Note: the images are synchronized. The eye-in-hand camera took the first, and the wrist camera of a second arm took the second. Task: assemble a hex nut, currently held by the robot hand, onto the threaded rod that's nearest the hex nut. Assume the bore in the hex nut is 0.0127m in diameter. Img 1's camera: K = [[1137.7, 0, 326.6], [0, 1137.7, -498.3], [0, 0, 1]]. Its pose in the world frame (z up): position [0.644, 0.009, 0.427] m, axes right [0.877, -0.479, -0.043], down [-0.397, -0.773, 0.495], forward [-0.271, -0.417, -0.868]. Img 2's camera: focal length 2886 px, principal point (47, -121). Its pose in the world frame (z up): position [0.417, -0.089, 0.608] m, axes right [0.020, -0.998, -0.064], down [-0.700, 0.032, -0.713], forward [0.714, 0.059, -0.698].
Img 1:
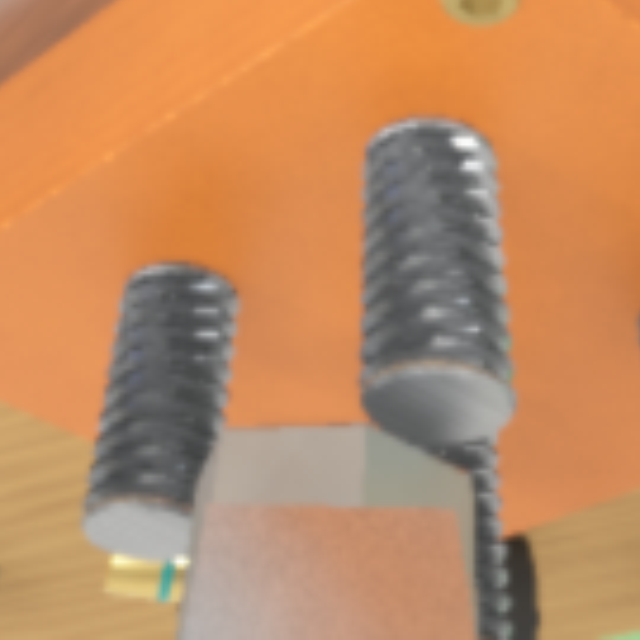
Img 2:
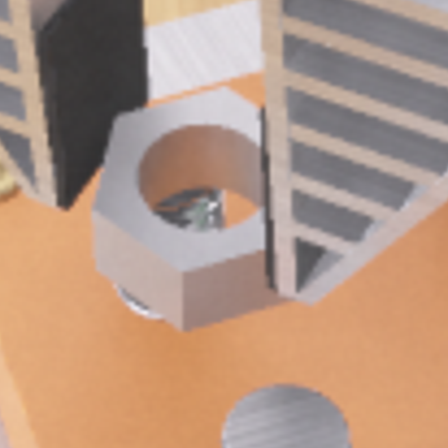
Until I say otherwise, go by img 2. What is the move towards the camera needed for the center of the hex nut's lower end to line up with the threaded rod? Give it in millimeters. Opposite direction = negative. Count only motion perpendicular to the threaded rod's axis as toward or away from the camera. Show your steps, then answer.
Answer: Img 2: leading end at (205, 240), threaded rod at (163, 160)
Img 1: leading end at (331, 475), threaded rod at (437, 409)
Let g be the gap along the axis, d the offset away from img 2's camera, and s the offset to the right in img 2
s ≈ 3.7 mm
In img 2 it looks -7.9 mm out along the axis: 0.64 g + 0.77 d - 0.01 s = -7.9
In img 1 it looks 4.1 mm out along the axis: 0.93 g - 0.17 d + 0.33 s = 4.1
Solving: g = 1.1 mm, d = -11.1 mm
Final answer: -11.1
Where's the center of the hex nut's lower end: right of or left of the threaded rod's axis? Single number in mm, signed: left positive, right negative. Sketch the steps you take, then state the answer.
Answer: Leading end at (205, 240), threaded rod at (163, 160)
Gap along the axis ≈ 1.1 mm
Pushed straight on, it lands at (205, 247)
Its miss has a component of 37.8 px right
Scale that way ≈ 10.23 px/mm
Offset = 37.8 / 10.23 = 3.7 mm
Final answer: -3.7
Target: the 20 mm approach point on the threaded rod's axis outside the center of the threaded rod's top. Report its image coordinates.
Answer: (155, 25)
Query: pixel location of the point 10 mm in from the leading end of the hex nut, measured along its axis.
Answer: (204, 178)
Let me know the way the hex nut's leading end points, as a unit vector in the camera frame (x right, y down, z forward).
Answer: [0.05, 0.68, 0.73]
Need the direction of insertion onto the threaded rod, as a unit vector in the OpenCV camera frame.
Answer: [0.06, 0.71, 0.70]
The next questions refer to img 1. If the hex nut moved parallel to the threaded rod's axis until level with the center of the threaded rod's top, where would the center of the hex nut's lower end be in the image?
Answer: (331, 457)
